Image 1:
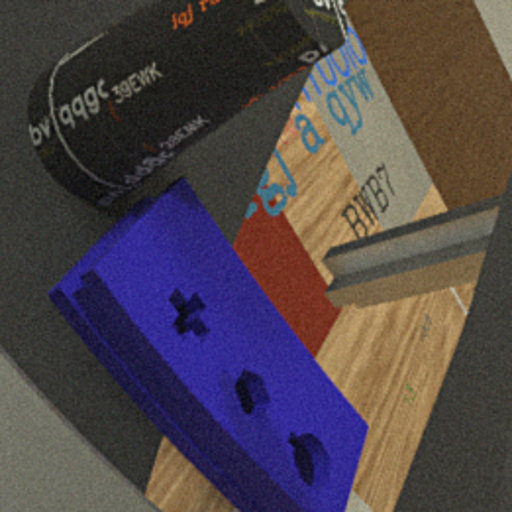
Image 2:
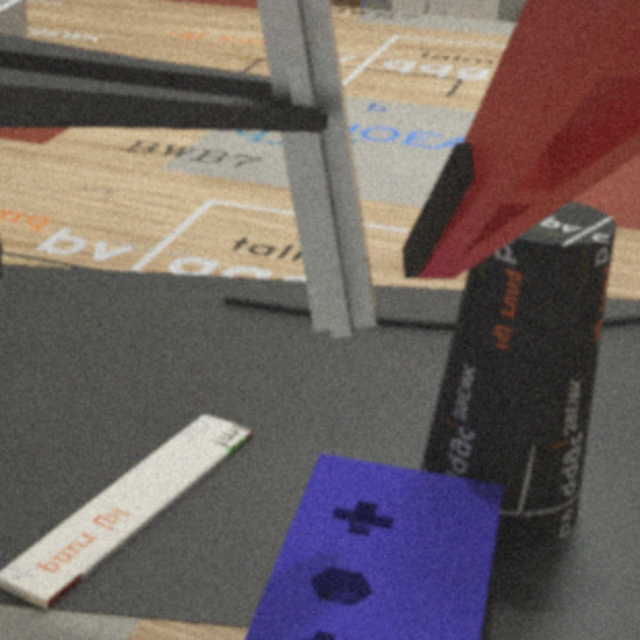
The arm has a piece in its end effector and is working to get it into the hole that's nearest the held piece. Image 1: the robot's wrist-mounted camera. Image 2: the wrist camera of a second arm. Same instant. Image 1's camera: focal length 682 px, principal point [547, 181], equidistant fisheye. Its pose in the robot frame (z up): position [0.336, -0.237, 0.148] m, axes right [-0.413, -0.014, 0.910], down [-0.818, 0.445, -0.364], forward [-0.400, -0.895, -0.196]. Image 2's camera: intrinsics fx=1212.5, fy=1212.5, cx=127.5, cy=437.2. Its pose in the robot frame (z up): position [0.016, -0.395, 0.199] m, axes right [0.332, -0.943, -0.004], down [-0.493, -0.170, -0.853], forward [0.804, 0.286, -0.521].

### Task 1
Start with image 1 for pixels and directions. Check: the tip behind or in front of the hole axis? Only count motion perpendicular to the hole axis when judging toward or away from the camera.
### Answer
in front

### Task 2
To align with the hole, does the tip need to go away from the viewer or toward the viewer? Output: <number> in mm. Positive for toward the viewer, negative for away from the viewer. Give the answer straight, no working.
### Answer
-7.3

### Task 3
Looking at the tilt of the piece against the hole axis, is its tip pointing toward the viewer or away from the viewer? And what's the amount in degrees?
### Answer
13.6° away

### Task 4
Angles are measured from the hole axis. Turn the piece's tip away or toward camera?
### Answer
toward

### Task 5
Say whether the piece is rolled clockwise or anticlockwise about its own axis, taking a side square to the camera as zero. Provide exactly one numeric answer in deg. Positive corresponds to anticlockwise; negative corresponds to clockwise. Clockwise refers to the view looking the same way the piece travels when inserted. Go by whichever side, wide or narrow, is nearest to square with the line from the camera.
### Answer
31.2

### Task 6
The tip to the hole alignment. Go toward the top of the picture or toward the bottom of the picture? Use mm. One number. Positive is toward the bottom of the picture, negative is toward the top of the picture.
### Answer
-5.6

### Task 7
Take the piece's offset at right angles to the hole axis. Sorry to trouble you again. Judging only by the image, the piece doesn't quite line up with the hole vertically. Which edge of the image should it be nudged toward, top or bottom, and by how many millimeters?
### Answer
Top, 5.6 mm

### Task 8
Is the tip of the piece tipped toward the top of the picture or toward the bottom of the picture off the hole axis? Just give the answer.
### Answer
up

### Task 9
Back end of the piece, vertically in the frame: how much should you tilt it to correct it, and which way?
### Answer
4.2°, up
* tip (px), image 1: [344, 278]
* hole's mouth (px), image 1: [189, 315]
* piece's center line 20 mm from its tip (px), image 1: [411, 260]
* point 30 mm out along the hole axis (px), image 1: [268, 283]
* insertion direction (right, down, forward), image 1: [-0.91, 0.36, 0.20]
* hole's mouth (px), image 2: [363, 518]
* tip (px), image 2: [346, 325]
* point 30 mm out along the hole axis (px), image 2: [374, 419]
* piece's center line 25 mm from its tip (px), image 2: [330, 224]
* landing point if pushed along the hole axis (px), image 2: [327, 516]
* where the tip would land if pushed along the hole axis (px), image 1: [180, 342]

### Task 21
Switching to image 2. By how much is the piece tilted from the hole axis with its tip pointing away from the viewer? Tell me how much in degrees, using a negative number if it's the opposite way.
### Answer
-3.6

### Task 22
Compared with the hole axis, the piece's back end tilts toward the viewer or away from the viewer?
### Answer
away
